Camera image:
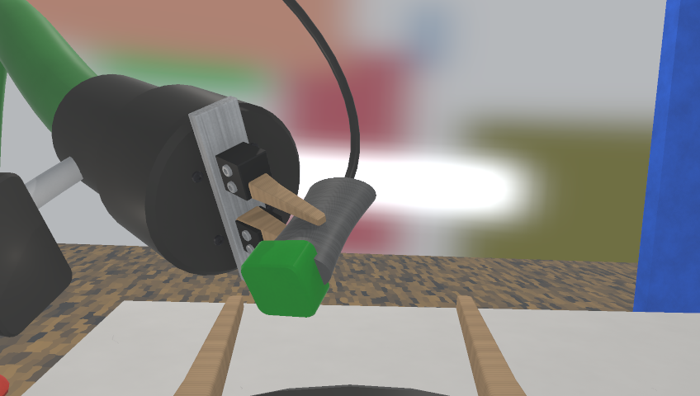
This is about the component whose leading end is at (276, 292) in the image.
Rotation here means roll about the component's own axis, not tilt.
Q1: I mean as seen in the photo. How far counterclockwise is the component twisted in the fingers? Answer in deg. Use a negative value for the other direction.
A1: 9

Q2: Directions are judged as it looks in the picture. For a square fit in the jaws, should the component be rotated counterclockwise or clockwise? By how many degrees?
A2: clockwise, 9 deg

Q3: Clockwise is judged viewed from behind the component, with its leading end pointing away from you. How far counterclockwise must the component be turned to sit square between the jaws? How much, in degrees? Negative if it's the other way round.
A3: 9

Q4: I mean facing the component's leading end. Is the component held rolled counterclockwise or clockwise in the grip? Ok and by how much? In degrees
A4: counterclockwise, 9 deg

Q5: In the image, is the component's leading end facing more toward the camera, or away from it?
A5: toward
